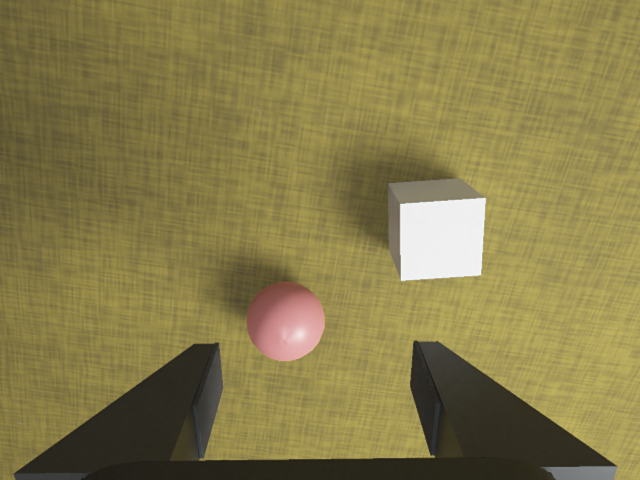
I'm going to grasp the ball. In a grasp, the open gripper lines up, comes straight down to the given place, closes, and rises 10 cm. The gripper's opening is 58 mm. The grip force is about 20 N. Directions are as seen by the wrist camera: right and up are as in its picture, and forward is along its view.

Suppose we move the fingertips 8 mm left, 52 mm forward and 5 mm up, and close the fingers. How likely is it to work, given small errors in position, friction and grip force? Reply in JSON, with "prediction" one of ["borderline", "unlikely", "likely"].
{"prediction": "borderline"}

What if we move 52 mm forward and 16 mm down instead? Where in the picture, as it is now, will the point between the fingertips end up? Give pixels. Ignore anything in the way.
[317, 369]

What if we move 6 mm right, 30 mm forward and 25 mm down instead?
[333, 411]

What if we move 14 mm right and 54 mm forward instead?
[351, 329]

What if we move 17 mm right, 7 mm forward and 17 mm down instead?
[370, 409]
